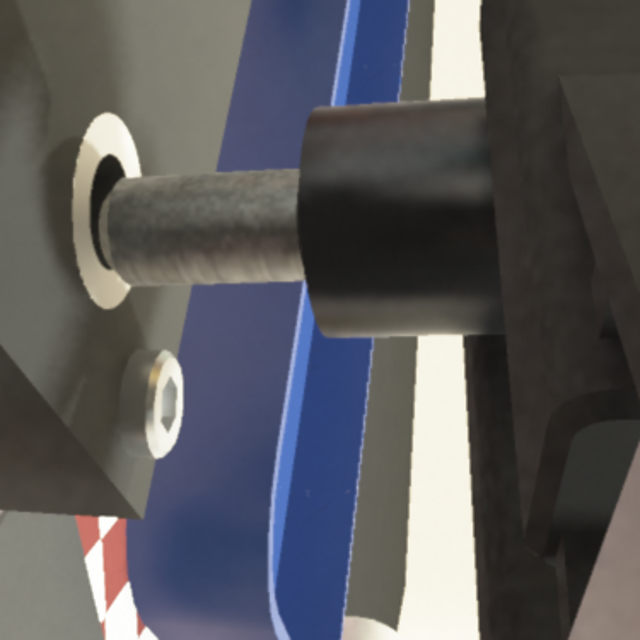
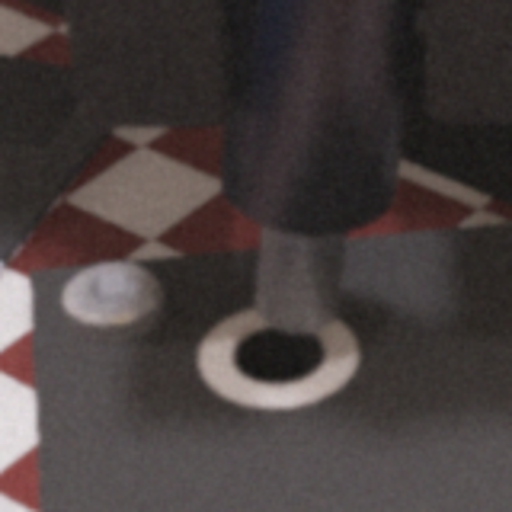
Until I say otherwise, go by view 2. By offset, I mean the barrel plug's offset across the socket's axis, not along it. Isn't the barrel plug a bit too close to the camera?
No
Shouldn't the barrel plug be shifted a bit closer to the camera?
Yes
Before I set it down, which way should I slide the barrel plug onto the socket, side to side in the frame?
Left
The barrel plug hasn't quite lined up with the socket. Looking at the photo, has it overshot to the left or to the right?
It has overshot to the right.
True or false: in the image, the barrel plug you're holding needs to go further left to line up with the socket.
True
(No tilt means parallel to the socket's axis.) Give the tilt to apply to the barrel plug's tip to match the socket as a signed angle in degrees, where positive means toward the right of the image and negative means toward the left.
+6°
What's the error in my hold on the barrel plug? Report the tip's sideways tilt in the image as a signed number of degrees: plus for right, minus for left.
-6°
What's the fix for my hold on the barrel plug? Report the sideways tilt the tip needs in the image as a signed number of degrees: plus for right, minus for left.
6°
